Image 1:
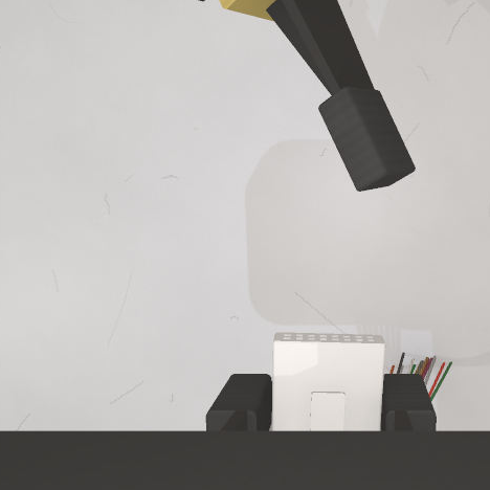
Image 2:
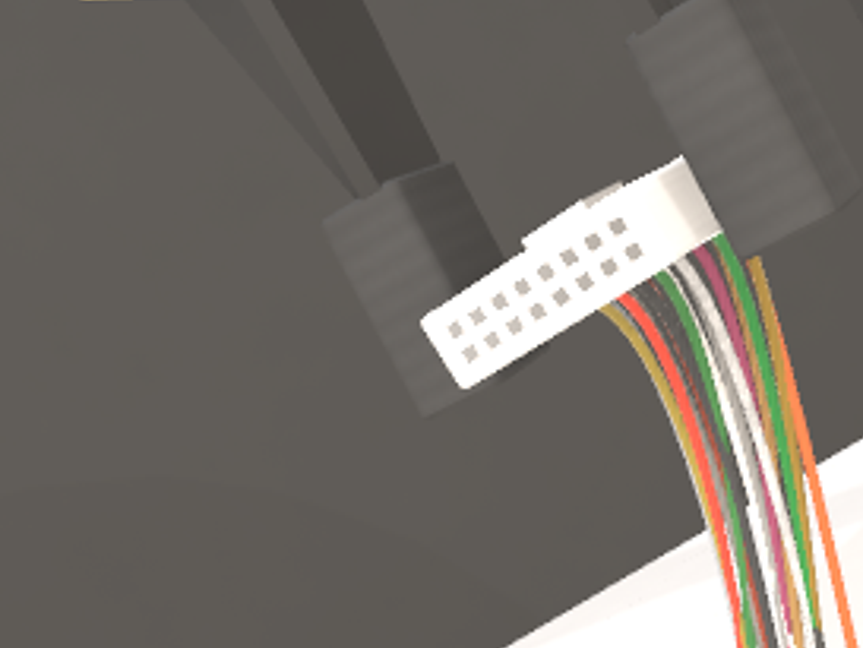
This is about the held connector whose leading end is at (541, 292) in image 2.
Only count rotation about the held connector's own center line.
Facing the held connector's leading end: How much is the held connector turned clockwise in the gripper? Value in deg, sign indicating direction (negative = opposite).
-4

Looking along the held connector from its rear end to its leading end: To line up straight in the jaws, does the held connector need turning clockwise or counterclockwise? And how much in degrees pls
counterclockwise, 4°

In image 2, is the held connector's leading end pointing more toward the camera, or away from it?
toward

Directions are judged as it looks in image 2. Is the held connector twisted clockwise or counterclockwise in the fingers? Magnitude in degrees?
counterclockwise, 4°
